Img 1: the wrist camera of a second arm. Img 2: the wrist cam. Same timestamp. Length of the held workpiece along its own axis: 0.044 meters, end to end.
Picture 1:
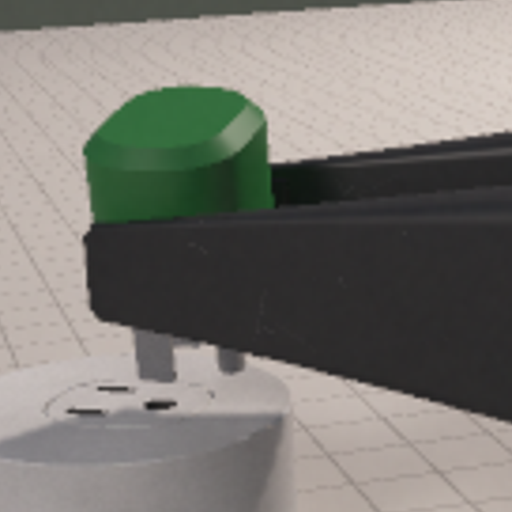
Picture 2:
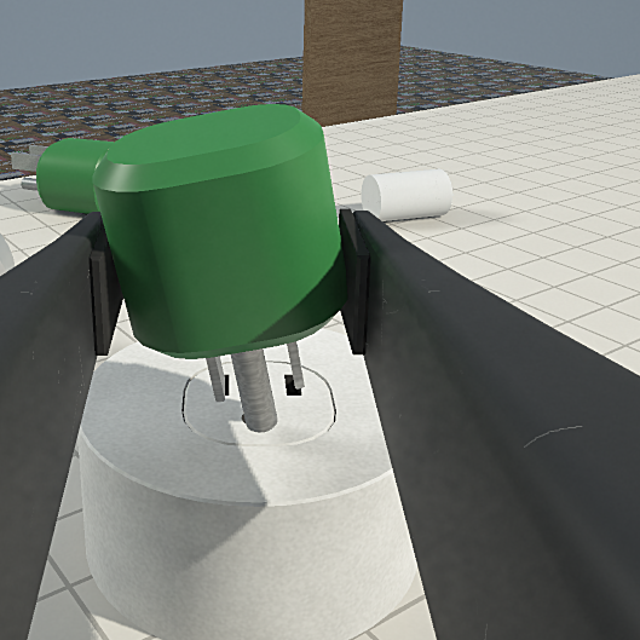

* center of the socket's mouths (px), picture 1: x=129, y=402
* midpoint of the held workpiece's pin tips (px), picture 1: x=199, y=366
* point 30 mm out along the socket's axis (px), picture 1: x=115, y=231
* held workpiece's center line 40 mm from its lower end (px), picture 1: x=176, y=141
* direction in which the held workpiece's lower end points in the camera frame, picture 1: [0.06, 0.85, 0.52]
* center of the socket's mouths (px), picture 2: x=258, y=399
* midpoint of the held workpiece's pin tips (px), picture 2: x=261, y=403
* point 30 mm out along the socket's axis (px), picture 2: x=259, y=236
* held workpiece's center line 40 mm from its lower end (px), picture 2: x=209, y=161
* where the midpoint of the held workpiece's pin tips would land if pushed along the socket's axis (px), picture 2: x=260, y=444
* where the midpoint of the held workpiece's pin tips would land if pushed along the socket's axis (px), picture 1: x=202, y=407
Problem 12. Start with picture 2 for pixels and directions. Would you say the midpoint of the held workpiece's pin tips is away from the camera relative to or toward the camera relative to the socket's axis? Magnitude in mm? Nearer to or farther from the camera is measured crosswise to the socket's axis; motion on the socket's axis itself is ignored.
toward, 13.6 mm
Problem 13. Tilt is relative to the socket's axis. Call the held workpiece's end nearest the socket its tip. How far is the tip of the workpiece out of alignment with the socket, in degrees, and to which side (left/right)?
11 degrees, right
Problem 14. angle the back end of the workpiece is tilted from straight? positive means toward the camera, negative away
+3°
